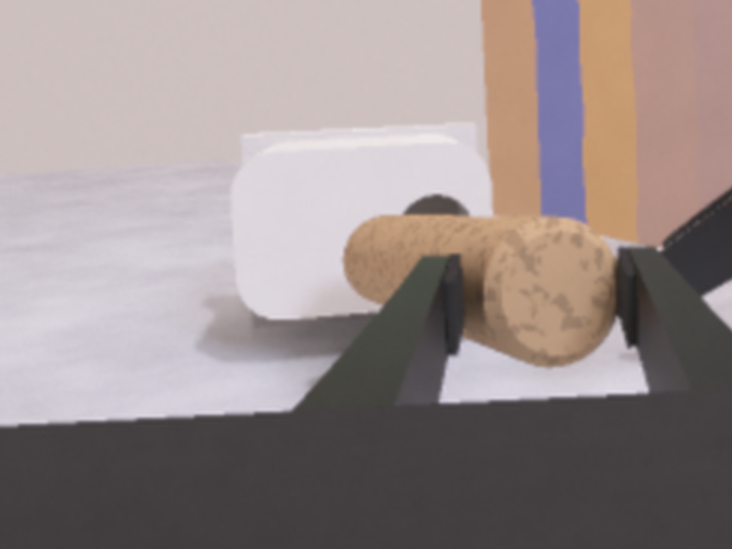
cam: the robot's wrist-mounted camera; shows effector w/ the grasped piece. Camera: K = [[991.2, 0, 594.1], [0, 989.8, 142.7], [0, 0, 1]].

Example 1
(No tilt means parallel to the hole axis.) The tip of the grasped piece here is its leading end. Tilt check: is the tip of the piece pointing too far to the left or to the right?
left

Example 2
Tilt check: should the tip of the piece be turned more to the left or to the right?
right

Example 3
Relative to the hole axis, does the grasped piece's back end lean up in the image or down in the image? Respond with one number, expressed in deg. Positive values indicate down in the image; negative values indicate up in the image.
-6

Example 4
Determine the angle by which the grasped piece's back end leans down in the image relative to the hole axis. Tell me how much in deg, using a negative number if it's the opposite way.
-6

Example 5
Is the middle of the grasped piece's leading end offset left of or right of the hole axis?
left

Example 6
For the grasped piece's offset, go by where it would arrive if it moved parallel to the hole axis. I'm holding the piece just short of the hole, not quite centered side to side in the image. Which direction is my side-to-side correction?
Rightward.
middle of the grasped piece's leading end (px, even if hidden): (385, 258)
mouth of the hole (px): (436, 232)
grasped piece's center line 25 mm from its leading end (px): (410, 263)
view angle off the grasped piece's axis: 13°

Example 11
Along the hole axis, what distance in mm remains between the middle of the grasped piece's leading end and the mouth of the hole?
Hard to tell from nearly end-on: probably 32 to 61 mm. A side view would help.
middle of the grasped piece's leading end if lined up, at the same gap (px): (447, 252)
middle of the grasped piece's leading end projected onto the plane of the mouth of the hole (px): (382, 237)
